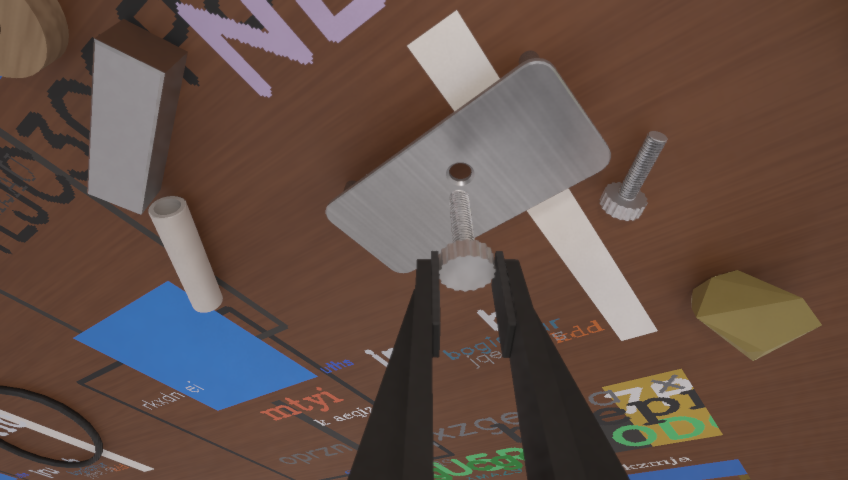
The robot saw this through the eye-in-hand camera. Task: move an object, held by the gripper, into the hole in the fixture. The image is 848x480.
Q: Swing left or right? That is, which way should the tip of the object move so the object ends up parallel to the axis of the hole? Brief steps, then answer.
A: Tip at (458, 196)
20 mm back along its center line: (465, 260)
If it were straight, that would be at (456, 256)
The difference has a component of 9.1 px right
At about 4.72 px/mm, that's 9.1 / 4.72 = 1.9 mm
Its rear end leans asin(1.9 / 20) = 5° that way, so its tip points left
Answer: right
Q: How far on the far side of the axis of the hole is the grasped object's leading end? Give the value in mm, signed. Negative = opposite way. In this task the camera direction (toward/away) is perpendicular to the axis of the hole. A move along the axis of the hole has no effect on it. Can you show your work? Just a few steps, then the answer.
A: Tip at (458, 196), hole at (460, 174)
Gap along the axis ≈ 10.9 mm
Pushed straight in, it lands at (459, 170)
Its miss has a component of 4.0 px to the near side
Scale that way ≈ 3.14 px/mm
Offset = 4.0 / 3.14 = 1.3 mm
Answer: -1.3
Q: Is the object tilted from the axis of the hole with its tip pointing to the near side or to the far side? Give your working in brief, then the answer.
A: If it were straight, the object would be seen about 39° from end-on
It's seen about 42° from end-on
Its rear end leans 42 - 39 = 3° to the far side, so its tip points to the near side
Answer: near side
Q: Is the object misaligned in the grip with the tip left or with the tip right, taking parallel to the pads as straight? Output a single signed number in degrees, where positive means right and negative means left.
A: -1
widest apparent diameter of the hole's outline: 23 px
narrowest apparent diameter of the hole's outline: 19 px
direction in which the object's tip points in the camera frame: [-0.02, -0.74, 0.68]
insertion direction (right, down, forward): [0.08, -0.70, 0.71]
